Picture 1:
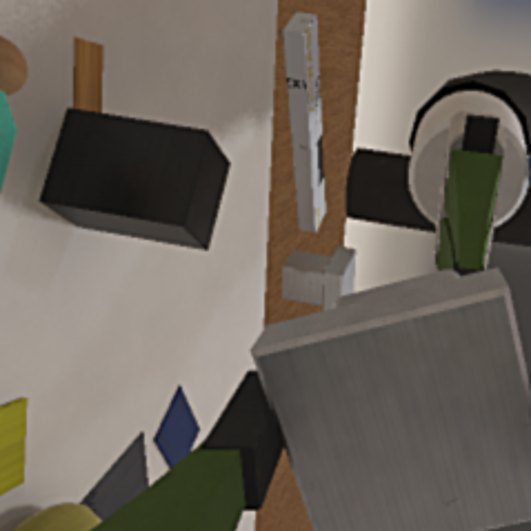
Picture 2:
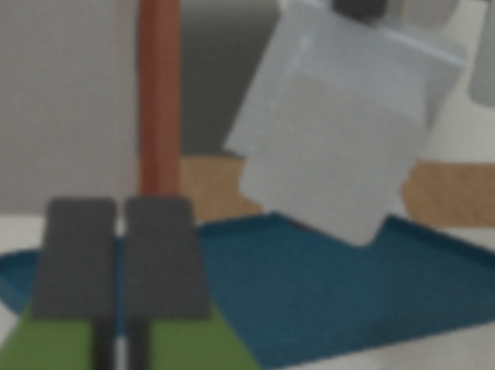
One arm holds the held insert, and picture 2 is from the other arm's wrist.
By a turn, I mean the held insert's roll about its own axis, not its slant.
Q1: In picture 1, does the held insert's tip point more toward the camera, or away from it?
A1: Away
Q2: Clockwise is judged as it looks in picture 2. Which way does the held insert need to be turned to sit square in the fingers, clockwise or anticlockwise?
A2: Anticlockwise
